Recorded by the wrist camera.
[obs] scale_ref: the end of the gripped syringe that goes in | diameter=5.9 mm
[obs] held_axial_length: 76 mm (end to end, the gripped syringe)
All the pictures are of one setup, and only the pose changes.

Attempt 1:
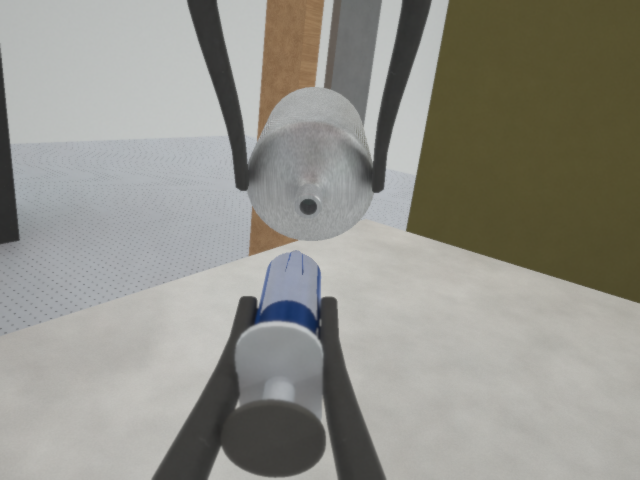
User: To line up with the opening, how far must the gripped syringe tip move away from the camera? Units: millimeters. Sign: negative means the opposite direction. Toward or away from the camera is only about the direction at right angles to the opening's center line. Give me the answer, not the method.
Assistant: -6.6

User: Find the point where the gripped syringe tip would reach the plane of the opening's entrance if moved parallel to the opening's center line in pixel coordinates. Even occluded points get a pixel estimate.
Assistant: (300, 221)

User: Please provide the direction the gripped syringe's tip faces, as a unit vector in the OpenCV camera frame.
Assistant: [0.02, -0.46, 0.89]

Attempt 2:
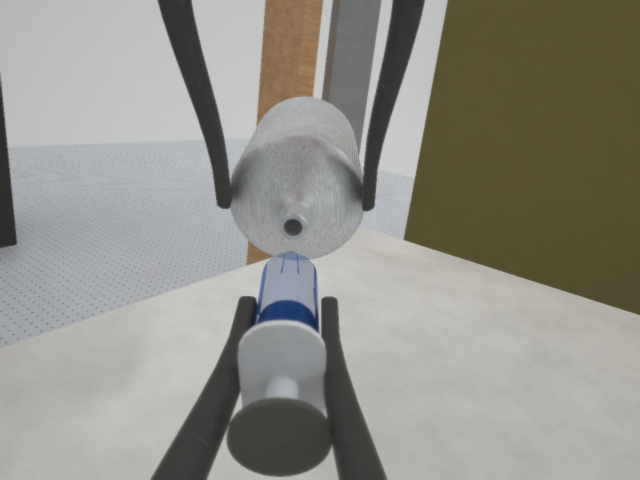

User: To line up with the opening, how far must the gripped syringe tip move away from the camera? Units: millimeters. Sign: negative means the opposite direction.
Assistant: -4.5

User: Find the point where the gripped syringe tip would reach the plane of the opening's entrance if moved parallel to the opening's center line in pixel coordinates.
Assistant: (293, 238)

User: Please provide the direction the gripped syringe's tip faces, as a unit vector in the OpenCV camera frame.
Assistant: [-0.02, -0.45, 0.89]

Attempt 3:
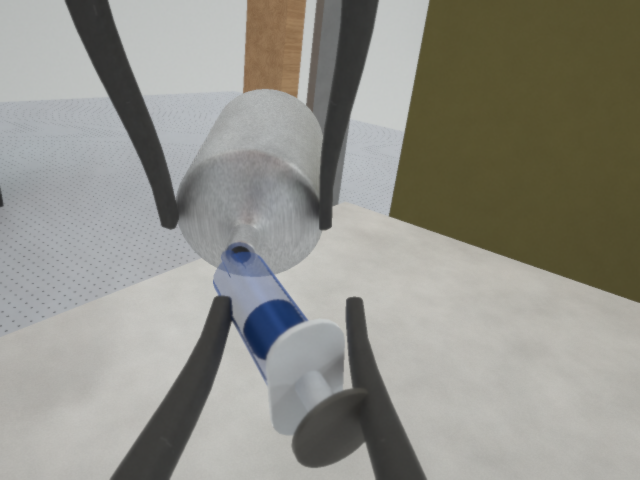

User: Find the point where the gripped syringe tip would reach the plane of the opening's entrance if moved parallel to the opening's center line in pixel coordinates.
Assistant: (228, 253)

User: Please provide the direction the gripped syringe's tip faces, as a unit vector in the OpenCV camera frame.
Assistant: [-0.46, -0.46, 0.76]

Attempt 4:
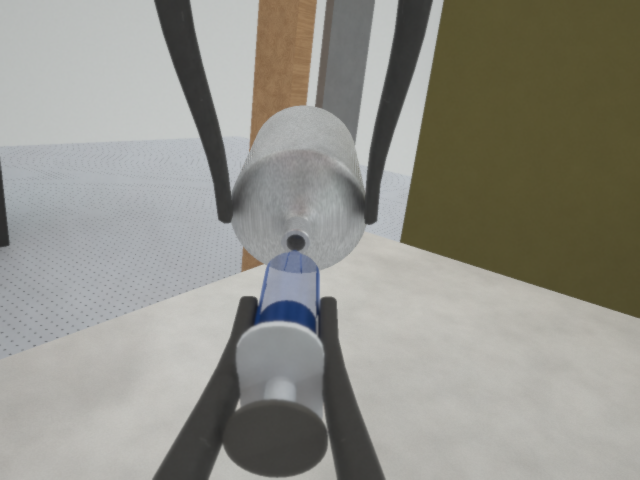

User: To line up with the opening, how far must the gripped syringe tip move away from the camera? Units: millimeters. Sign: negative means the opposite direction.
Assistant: 0.0

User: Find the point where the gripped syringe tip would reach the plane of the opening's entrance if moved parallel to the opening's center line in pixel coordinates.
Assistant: (295, 242)

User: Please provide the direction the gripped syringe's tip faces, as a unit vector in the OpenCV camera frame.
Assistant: [0.00, -0.46, 0.89]
